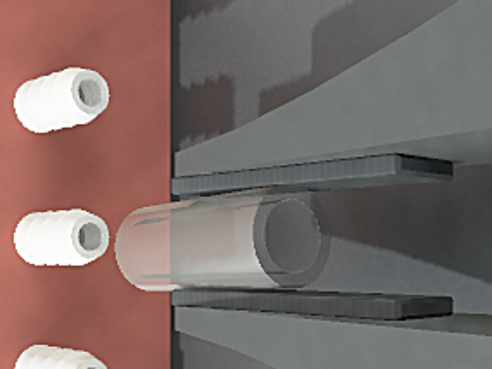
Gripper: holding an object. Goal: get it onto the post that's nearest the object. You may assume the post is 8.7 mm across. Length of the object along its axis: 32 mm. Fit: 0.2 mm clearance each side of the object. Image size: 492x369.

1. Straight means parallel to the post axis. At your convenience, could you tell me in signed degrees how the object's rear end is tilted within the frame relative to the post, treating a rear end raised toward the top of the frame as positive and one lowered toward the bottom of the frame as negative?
+3°

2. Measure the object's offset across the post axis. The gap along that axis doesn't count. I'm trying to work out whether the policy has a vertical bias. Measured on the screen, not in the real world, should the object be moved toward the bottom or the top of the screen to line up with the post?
Top

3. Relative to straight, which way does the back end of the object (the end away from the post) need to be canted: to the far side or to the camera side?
Far side

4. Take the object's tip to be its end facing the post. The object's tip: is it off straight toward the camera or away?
Away, by 4°.

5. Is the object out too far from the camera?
Yes

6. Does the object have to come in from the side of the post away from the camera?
Yes
